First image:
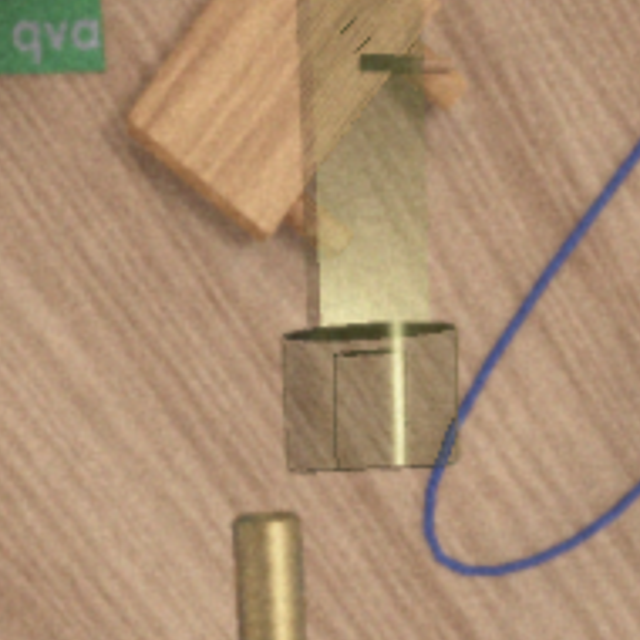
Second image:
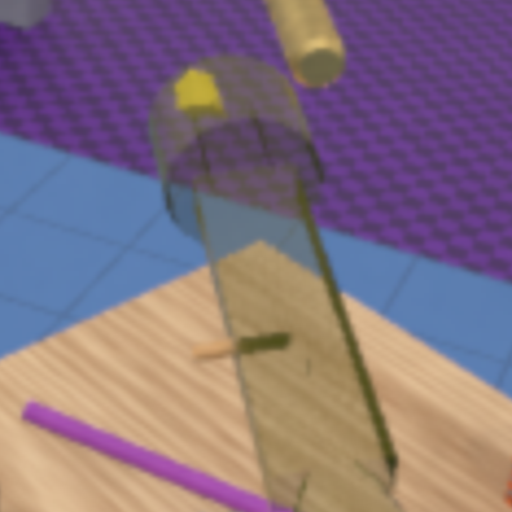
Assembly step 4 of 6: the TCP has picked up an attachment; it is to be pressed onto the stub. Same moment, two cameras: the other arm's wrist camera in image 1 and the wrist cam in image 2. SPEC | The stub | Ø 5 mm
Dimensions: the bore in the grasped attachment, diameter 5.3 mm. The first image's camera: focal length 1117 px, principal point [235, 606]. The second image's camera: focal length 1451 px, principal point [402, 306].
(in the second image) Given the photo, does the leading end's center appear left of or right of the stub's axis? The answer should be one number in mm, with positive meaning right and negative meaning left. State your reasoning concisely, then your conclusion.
Leading end at [224, 119], stub at [320, 66]
Gap along the axis ≈ 2.7 mm
Pushed straight on, it lands at [219, 101]
Its miss has a component of 106.9 px left
Scale that way ≈ 11.56 px/mm
Offset = 106.9 / 11.56 = 9.2 mm
Final answer: -9.2
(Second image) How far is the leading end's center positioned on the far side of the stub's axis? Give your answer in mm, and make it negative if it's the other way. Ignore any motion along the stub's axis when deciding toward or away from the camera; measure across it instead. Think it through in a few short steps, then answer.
The second image: leading end at [224, 119], stub at [320, 66]
The first image: leading end at [371, 468], stub at [265, 512]
Let g be the gap along the axis, d the offset away from the second image's camera, and s the offset to the right in the second image
s ≈ -9.2 mm
In the second image it looks 1.1 mm out along the axis: 0.57 g + 0.82 d + 0.05 s = 1.1
In the first image it looks 2.8 mm out along the axis: 1.0 g + 0.02 d - 0.01 s = 2.8
Solving: g = 2.7 mm, d = 0.0 mm
Final answer: 0.0
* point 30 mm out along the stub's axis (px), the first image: [242, 71]
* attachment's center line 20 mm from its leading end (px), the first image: [364, 190]
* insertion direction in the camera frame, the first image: [0.06, 0.99, 0.11]
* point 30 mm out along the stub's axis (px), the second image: [410, 292]
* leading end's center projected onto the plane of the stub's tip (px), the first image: [373, 504]
